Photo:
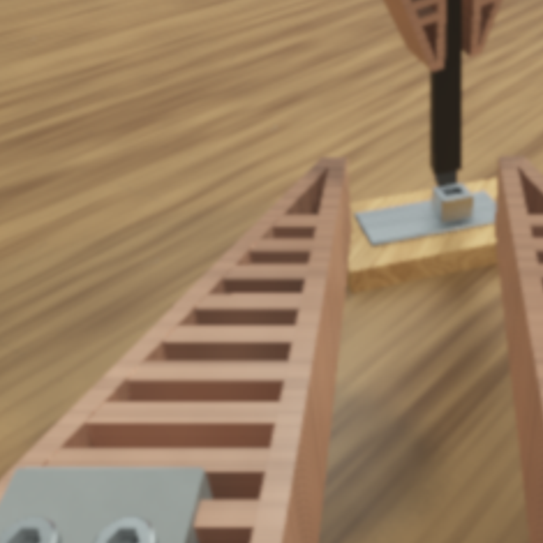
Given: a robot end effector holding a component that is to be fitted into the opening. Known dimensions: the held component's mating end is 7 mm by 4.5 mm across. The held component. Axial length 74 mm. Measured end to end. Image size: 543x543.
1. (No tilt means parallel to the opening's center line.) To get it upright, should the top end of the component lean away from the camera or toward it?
away

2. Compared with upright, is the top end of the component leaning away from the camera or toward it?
toward

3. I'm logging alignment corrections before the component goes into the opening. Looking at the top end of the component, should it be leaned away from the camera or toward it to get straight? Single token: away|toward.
away

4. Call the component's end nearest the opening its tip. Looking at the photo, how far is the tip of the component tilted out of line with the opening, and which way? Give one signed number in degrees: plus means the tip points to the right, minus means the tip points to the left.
2°

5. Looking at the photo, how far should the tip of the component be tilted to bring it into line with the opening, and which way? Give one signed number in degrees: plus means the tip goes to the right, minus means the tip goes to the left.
-2°

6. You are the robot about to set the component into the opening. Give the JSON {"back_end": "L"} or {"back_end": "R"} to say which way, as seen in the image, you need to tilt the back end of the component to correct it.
{"back_end": "R"}

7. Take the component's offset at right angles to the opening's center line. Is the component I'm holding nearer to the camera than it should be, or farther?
It's nearer than it should be.

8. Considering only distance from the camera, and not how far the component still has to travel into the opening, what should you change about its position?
Move it farther from the camera

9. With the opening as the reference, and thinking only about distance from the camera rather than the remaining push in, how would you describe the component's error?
Closer to the camera than the target

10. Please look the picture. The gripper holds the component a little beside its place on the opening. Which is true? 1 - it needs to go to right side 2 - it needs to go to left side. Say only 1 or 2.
1

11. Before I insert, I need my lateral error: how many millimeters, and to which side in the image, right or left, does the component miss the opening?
3 mm, left
